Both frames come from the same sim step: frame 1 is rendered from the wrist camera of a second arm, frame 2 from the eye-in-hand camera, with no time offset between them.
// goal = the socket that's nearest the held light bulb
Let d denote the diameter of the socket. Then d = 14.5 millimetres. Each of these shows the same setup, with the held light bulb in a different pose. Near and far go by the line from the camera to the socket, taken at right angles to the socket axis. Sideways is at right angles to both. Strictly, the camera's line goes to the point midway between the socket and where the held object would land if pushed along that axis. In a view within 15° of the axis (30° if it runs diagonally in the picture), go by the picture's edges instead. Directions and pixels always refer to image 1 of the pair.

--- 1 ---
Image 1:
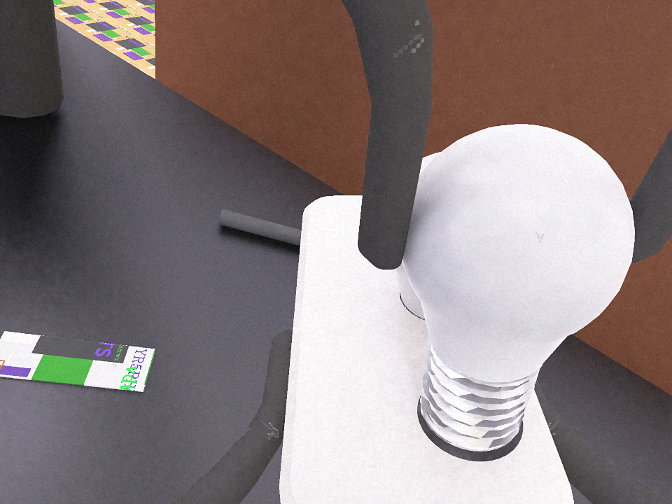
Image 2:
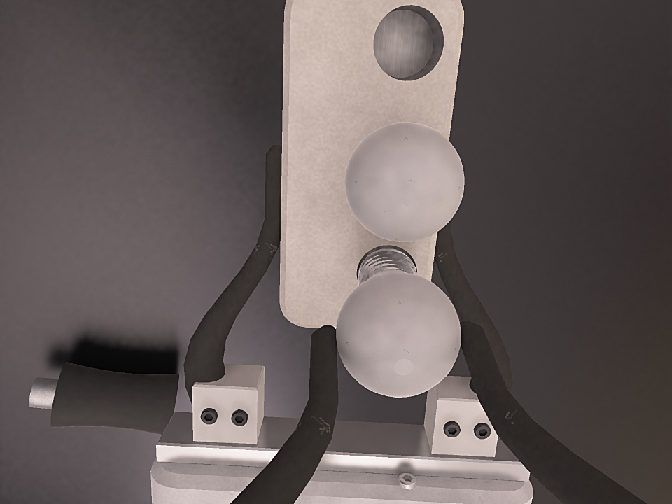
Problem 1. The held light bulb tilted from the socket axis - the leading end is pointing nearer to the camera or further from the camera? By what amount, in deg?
0°
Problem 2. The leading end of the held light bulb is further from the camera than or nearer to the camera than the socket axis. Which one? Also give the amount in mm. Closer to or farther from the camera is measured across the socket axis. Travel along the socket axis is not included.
0.1 mm further
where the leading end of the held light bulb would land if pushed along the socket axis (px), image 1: (468, 414)

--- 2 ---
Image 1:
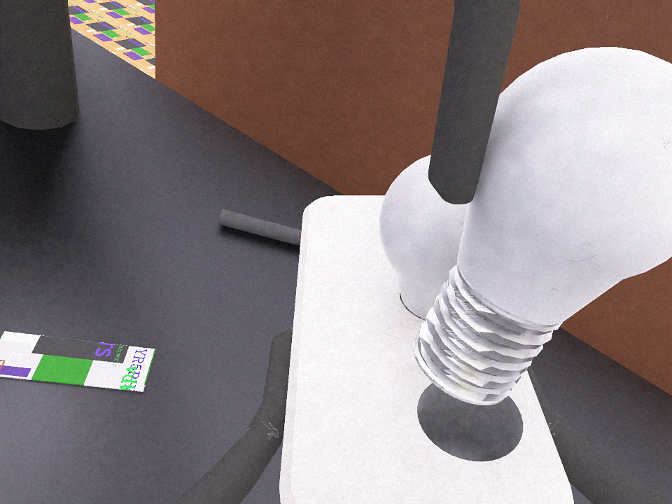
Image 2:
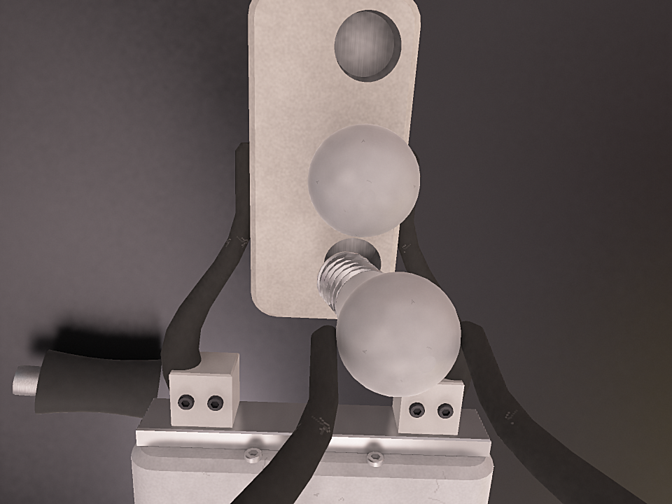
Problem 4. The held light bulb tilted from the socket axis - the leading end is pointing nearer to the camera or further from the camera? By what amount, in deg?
10° nearer
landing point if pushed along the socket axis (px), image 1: (450, 411)

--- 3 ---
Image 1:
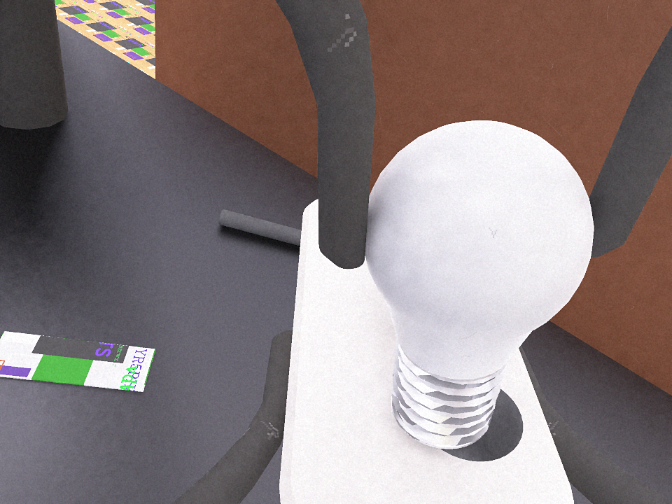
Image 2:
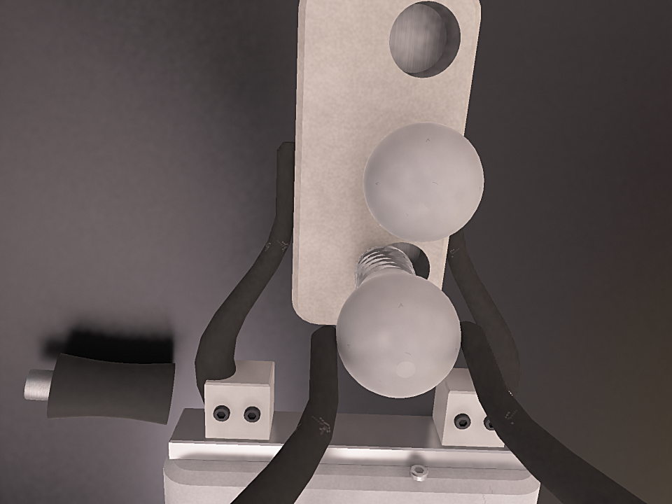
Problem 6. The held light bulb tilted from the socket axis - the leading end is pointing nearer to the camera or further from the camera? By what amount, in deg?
0°
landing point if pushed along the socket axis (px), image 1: (439, 413)
